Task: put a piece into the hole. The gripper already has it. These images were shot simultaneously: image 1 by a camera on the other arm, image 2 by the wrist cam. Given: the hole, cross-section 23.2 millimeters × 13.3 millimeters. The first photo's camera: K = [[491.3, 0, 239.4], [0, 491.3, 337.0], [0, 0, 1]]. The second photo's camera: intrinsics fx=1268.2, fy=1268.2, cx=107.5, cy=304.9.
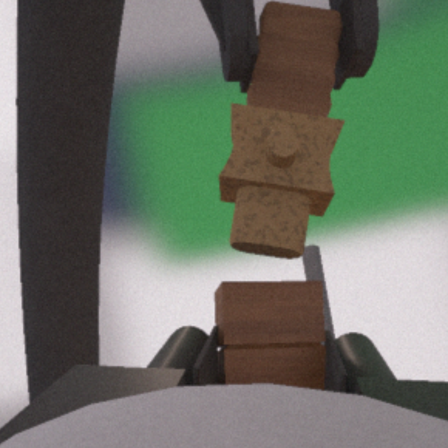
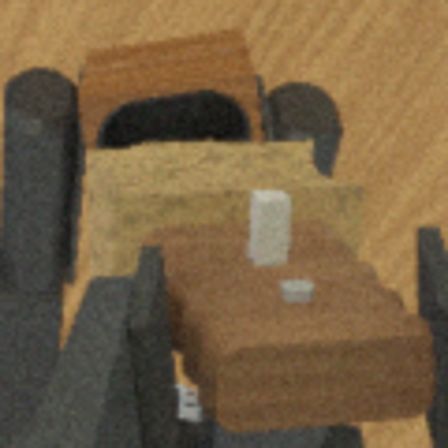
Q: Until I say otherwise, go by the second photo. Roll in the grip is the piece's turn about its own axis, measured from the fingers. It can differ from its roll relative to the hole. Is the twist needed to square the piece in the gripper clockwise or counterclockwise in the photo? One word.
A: counterclockwise

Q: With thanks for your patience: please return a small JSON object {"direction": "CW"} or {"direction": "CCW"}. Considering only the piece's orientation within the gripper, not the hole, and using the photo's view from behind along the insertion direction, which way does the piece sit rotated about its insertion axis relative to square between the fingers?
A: {"direction": "CW"}

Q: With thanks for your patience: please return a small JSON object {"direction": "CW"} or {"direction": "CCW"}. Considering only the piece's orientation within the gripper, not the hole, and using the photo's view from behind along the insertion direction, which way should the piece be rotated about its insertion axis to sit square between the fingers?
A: {"direction": "CCW"}

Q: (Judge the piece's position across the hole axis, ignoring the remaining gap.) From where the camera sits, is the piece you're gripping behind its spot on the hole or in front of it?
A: Behind

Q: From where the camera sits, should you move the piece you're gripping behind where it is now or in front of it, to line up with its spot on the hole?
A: In front

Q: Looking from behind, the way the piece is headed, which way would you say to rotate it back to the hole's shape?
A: Counterclockwise.

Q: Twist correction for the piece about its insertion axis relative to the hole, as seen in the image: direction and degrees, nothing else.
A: counterclockwise 9°

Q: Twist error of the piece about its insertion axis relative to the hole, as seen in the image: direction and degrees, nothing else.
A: clockwise 9°

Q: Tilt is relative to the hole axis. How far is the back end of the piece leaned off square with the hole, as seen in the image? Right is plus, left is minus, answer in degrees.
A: 11°

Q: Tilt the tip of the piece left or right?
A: Right

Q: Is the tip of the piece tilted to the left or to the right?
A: The tip is tilted to the left.
